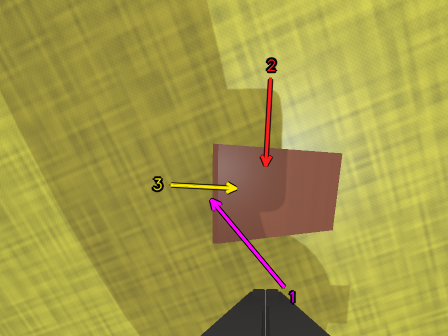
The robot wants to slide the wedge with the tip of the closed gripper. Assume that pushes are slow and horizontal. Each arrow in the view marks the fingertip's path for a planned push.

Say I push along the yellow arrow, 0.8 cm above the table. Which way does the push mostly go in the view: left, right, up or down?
right

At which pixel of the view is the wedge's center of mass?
[265, 191]

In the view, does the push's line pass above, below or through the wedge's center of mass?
Through it

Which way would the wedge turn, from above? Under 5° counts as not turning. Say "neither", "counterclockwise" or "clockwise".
neither
